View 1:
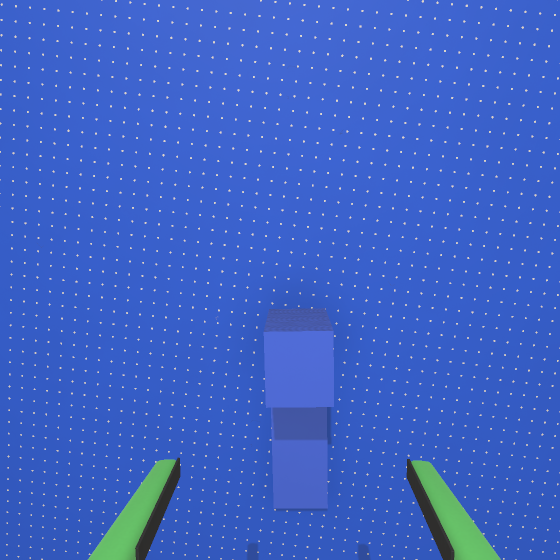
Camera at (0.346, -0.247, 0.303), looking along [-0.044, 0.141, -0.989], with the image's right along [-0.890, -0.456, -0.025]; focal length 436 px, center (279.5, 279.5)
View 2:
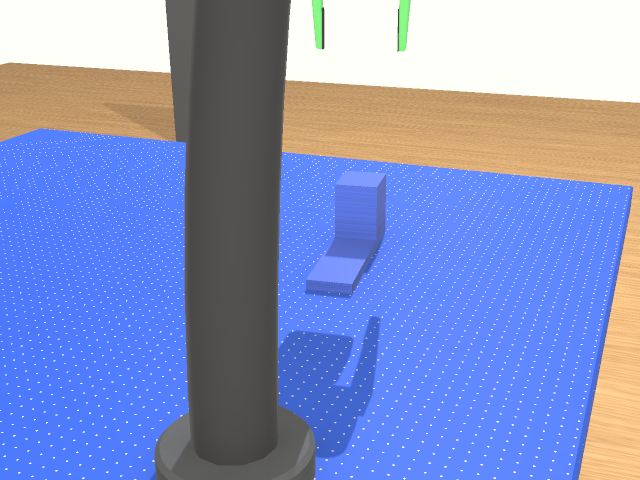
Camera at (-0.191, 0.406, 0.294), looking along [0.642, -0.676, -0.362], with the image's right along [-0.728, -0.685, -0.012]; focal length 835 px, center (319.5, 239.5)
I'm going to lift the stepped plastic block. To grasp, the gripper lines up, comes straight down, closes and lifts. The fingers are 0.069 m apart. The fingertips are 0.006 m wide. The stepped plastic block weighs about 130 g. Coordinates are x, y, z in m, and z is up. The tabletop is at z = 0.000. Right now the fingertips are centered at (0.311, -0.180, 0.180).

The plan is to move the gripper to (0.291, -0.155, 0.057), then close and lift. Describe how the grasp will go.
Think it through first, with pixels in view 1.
Open fingertips: (245, 398) and (362, 398)
Their height above the table: 0.057 m
Way in: clear.
The fingers overlap it by 0.004 m from their tips.
Width at the pads: 0.039 m
Once gripped, the pads press on it head-on.
Weight: about 130 g
Center of mass: (298, 377), 0.001 m horizontally from the middle of where it's gripped
The pads can hold that.
Answer: It's held firmly, and lifts cleanly.

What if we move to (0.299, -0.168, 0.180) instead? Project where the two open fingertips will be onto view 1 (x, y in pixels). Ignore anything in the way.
(200, 515) and (423, 517)

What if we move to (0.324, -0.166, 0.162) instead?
(144, 452) and (342, 453)

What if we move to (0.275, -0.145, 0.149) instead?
(246, 535) and (424, 537)

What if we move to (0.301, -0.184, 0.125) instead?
(239, 396) and (401, 396)

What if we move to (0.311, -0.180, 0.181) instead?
(179, 469) and (408, 471)

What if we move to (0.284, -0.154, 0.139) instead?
(239, 490) and (408, 491)

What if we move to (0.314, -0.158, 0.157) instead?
(163, 476) and (354, 477)
